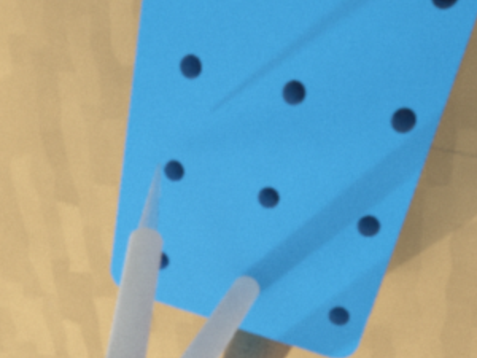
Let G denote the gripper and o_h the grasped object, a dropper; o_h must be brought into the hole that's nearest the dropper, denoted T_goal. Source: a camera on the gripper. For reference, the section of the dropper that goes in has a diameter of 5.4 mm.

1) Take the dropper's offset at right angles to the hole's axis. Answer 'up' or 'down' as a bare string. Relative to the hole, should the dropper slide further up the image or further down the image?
down
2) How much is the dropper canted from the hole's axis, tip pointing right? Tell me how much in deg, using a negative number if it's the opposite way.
-15
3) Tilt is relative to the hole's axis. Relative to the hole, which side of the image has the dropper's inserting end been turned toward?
Left
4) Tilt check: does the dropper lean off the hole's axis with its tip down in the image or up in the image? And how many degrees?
17 deg up
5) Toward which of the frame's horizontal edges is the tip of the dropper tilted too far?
Toward the top edge
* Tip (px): [159, 164]
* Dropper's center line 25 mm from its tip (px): [150, 214]
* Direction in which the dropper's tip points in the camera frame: [0.06, -0.72, 0.69]
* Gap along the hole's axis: 8.6 mm
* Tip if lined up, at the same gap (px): [164, 178]
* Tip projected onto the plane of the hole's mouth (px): [169, 157]
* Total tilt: 23 deg
